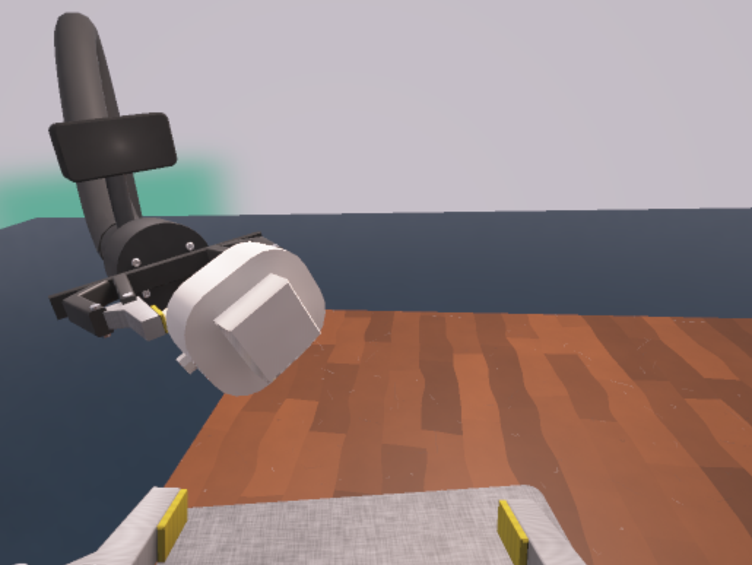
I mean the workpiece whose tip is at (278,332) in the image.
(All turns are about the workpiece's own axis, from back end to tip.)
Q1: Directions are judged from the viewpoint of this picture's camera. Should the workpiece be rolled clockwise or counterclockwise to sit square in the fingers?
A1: Clockwise
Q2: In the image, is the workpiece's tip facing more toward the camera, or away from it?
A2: Toward
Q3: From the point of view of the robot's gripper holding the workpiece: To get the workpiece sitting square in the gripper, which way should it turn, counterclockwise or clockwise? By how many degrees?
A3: 19.7° counterclockwise
